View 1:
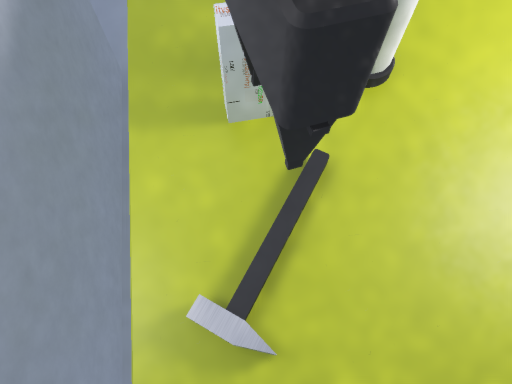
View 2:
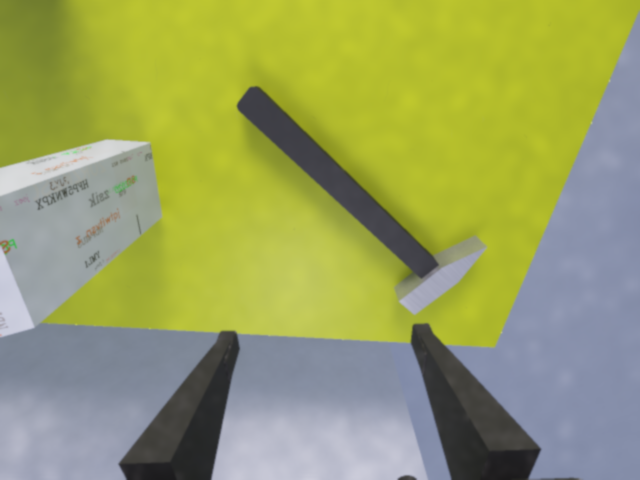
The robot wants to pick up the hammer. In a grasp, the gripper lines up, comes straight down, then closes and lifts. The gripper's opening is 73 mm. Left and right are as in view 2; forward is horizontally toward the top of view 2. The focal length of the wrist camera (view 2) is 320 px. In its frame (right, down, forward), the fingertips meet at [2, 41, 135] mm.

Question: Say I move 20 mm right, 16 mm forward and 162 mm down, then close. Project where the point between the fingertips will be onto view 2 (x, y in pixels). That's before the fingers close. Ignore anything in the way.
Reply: [342, 188]

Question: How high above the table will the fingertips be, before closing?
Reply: 10 mm

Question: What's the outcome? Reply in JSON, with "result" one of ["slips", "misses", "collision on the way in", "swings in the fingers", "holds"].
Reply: {"result": "swings in the fingers"}

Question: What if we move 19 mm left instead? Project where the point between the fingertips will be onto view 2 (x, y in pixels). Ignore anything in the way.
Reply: [280, 336]

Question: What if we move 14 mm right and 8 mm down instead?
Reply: [354, 323]

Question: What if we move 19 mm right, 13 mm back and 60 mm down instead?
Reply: [353, 283]
